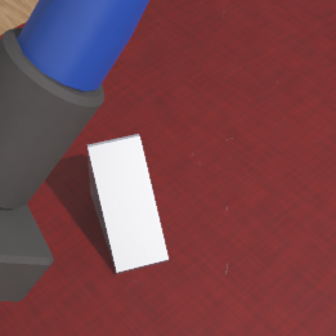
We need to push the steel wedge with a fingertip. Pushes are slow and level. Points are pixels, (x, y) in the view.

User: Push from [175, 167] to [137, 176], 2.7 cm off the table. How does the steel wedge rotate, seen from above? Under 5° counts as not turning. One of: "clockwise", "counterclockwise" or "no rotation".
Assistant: counterclockwise
